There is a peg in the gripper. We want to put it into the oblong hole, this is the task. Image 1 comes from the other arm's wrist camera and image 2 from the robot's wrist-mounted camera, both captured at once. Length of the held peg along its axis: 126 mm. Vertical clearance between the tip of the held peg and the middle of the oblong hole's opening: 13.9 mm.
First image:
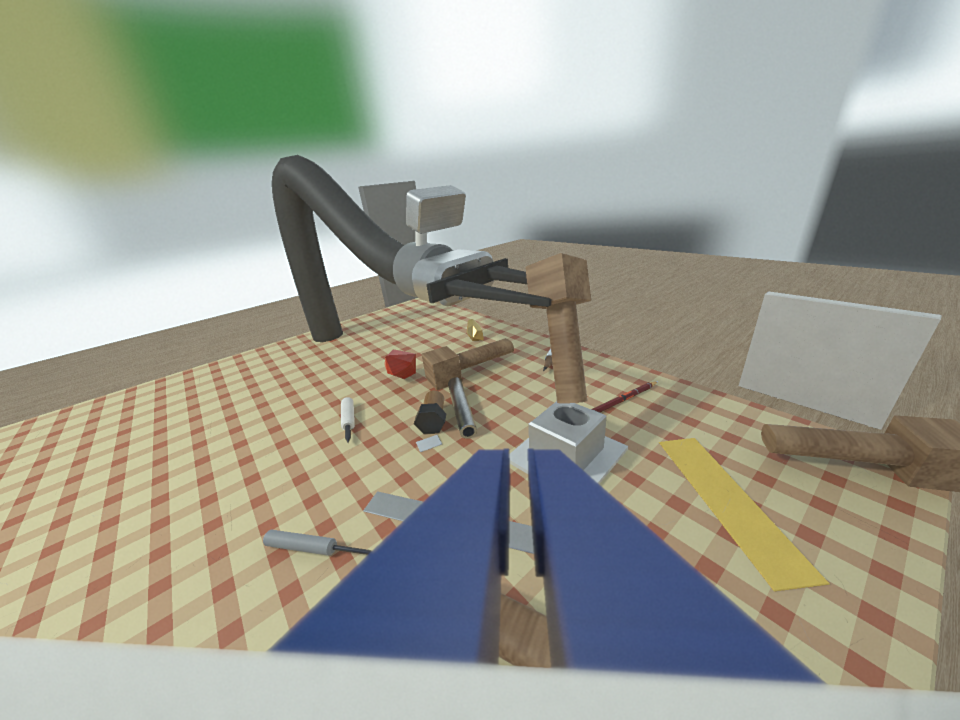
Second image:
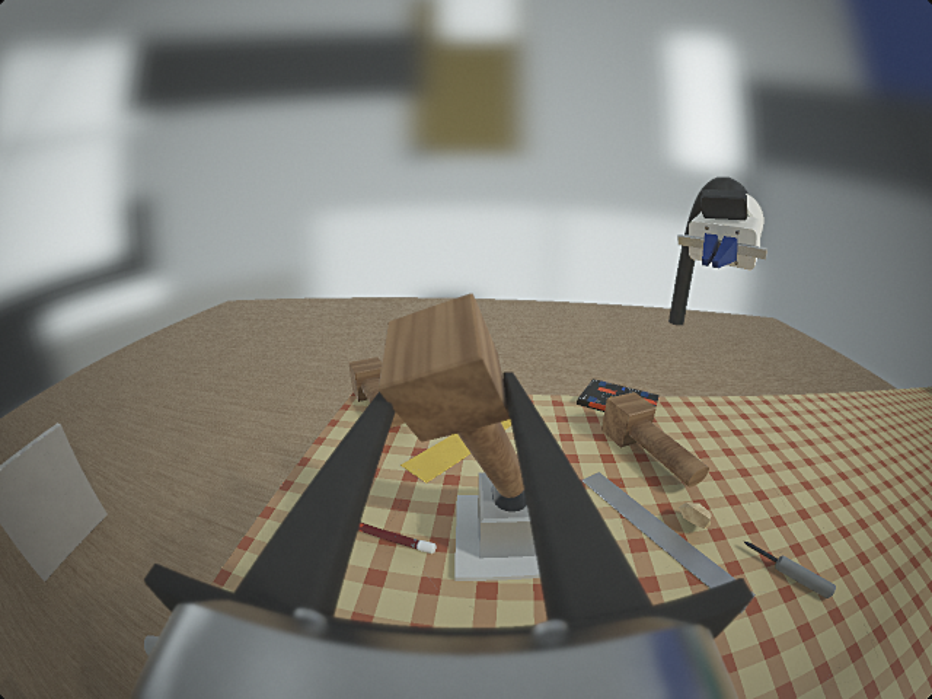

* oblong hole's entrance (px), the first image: (570, 415)
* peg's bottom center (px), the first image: (572, 401)
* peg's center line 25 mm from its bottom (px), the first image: (568, 373)
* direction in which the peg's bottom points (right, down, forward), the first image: [0.11, 0.99, -0.04]
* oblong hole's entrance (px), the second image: (510, 493)
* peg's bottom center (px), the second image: (510, 477)
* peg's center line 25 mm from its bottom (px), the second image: (499, 460)
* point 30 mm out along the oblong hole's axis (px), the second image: (513, 458)
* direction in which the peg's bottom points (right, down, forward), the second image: [0.34, 0.68, 0.65]
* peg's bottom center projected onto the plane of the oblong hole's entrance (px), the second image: (508, 493)
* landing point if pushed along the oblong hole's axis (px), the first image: (571, 414)

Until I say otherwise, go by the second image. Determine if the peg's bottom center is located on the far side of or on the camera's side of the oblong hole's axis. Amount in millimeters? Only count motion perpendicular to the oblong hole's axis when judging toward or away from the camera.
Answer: 0.0 mm

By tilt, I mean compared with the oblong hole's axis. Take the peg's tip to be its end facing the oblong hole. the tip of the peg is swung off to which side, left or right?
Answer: right

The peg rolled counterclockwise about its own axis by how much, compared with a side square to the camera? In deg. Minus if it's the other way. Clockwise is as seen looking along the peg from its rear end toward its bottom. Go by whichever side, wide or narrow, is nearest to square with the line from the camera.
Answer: -19

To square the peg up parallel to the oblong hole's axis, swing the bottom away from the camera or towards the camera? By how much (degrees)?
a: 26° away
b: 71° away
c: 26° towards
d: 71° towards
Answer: c

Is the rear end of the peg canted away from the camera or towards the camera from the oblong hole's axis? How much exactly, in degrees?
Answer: 26° towards

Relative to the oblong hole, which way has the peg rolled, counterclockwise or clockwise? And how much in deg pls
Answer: 0°

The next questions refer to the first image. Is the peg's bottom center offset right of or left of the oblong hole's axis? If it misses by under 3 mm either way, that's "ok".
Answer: ok
